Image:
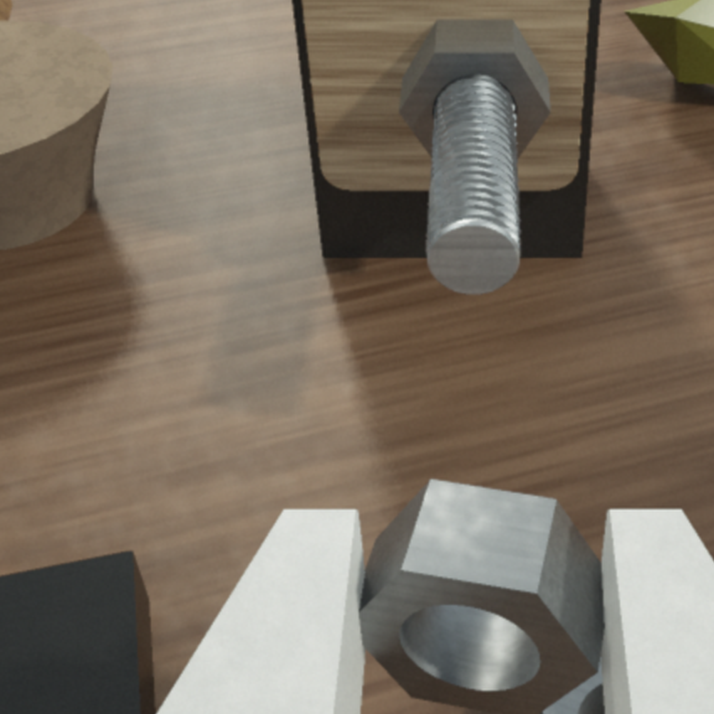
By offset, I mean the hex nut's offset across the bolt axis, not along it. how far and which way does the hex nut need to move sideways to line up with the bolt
2 mm left
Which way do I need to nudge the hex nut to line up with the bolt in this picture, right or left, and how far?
Left, 2 mm
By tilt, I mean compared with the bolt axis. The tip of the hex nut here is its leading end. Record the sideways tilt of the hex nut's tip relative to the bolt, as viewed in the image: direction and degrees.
Right, 12°
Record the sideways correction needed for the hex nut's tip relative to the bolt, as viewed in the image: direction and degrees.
Left, 12°
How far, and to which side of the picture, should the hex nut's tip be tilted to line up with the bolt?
12° to the left
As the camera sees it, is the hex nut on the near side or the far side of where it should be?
the near side
